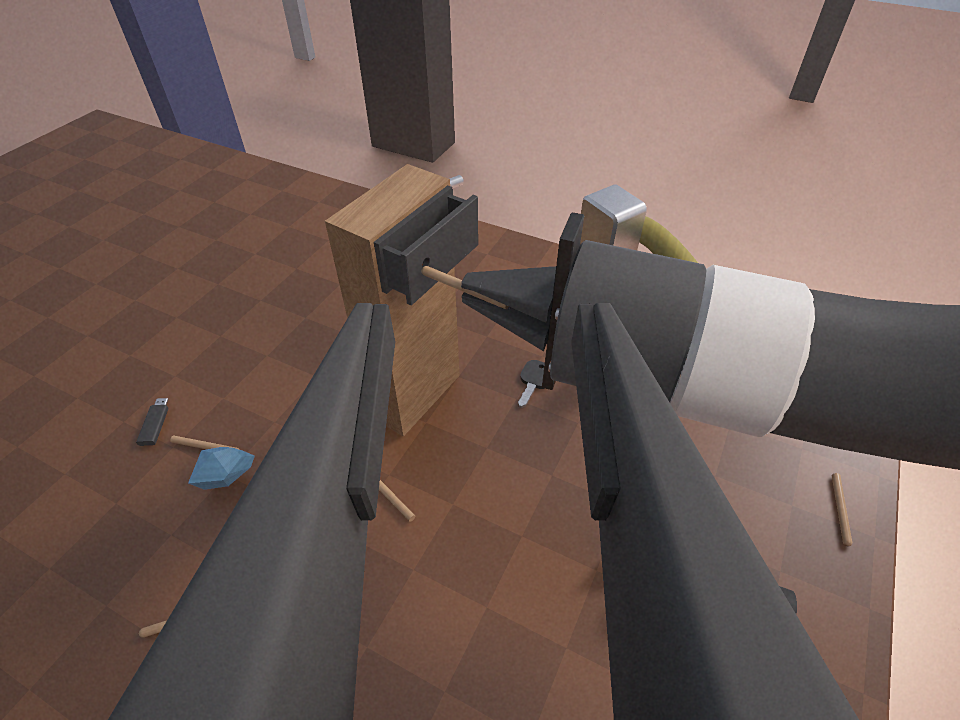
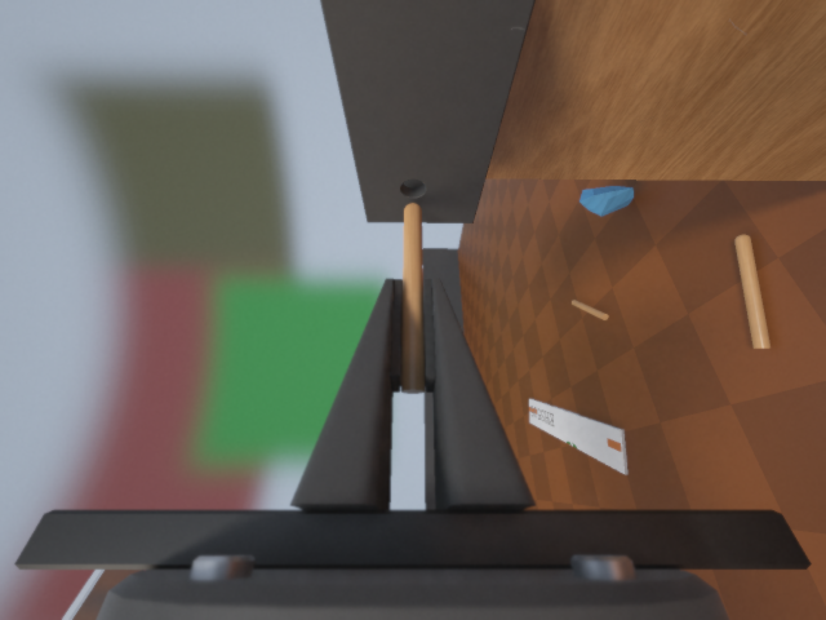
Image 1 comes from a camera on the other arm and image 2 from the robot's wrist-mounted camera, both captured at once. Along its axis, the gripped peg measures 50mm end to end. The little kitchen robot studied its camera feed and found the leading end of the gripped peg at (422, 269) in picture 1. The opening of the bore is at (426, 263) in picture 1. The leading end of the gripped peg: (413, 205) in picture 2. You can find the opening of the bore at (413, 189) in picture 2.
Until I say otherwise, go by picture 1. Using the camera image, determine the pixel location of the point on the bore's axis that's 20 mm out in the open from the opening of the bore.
(458, 277)
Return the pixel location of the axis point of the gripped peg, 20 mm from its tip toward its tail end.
(455, 283)
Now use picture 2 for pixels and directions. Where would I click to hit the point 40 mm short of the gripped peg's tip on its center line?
(413, 347)
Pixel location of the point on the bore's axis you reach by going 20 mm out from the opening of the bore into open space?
(412, 255)
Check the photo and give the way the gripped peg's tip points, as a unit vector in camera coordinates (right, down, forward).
[0.00, -0.91, 0.41]
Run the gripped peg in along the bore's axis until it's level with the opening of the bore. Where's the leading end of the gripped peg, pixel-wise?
(413, 201)
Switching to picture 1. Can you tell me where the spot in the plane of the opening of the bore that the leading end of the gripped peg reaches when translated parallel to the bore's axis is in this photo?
(420, 268)
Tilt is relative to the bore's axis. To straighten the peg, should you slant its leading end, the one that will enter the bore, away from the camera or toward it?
away
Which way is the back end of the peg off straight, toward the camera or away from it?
Away from the camera, by 2°.
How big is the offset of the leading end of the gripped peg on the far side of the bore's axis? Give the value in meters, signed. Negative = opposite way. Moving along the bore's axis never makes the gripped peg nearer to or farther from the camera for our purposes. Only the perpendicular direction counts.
-0.003
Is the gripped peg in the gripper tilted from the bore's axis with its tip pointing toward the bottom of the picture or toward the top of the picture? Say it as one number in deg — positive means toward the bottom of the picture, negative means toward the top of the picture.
1
